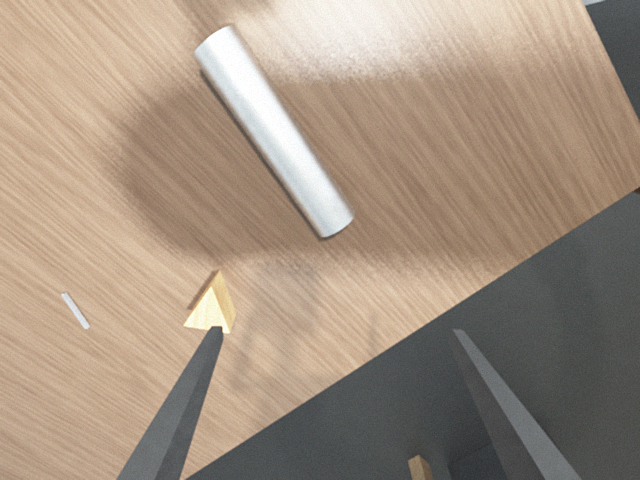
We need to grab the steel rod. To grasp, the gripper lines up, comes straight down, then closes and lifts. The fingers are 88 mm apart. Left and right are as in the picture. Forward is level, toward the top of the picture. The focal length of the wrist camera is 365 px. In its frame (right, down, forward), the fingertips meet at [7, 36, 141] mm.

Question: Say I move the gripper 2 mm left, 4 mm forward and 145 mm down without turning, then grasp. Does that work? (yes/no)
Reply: no

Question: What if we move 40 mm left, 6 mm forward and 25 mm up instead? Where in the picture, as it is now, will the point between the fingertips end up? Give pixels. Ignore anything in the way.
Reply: [216, 368]

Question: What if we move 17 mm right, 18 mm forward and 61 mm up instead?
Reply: [432, 446]

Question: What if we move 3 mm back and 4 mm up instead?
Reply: [337, 346]

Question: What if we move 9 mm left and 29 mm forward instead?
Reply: [313, 268]
